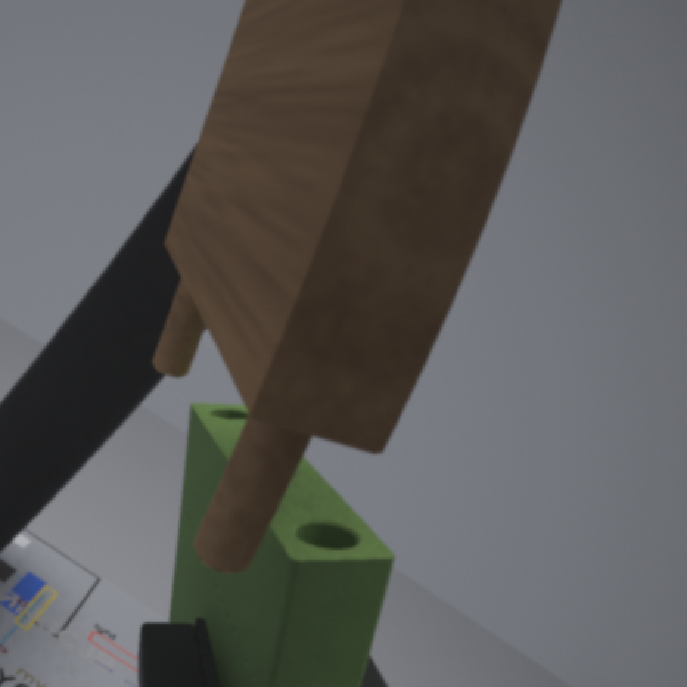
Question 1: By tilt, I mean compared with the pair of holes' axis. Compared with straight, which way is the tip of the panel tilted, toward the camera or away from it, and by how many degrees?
Away from the camera, 6°

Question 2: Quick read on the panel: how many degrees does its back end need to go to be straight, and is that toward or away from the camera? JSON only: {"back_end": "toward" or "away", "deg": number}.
{"back_end": "away", "deg": 6}

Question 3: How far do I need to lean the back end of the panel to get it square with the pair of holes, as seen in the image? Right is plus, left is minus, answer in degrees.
-15°

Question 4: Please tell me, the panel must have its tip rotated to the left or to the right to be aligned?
To the right.

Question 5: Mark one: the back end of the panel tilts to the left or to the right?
right

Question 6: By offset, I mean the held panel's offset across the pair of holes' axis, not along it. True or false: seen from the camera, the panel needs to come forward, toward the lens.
False

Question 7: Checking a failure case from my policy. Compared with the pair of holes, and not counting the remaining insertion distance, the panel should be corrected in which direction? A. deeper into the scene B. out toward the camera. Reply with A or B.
A

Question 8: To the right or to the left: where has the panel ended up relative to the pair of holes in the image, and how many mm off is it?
To the left, 9.4 mm

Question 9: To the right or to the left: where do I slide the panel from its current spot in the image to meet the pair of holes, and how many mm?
To the right, 9.4 mm
